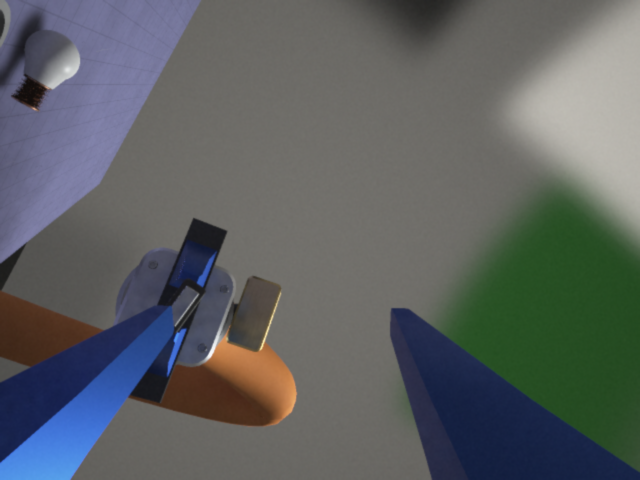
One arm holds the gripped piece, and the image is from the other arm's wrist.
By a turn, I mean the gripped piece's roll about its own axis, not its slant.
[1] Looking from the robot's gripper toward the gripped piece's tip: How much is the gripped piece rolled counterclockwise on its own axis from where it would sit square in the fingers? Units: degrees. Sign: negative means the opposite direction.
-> 15
